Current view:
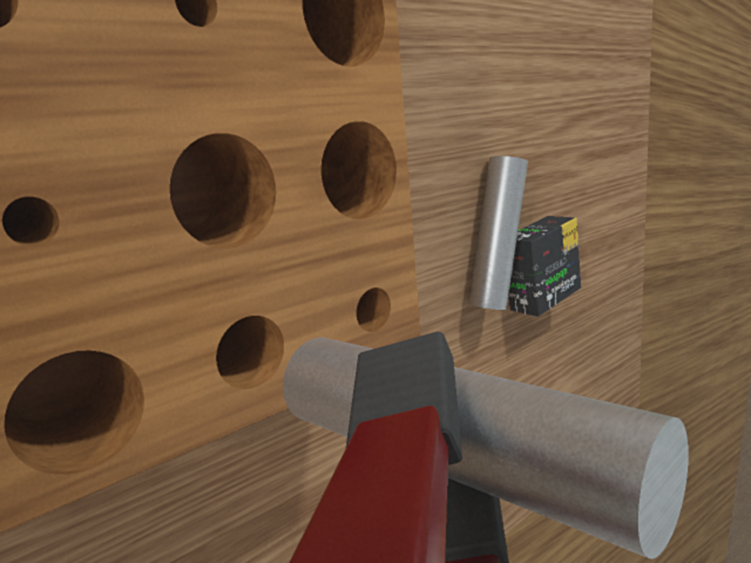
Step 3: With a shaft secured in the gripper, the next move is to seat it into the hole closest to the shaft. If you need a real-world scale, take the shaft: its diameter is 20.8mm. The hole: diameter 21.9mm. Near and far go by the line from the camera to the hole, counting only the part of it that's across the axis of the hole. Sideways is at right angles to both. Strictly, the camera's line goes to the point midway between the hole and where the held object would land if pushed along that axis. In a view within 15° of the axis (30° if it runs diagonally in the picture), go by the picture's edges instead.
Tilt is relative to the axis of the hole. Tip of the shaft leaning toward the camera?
Yes

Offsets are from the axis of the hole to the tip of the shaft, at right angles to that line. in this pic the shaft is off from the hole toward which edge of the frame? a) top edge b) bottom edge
a

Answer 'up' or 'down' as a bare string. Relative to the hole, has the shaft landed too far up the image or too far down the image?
up

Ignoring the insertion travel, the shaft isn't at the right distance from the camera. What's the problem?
It's too far from the camera.

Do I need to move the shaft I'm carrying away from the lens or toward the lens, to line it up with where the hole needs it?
I need to move it toward the lens.

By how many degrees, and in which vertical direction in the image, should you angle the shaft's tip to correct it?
6° up
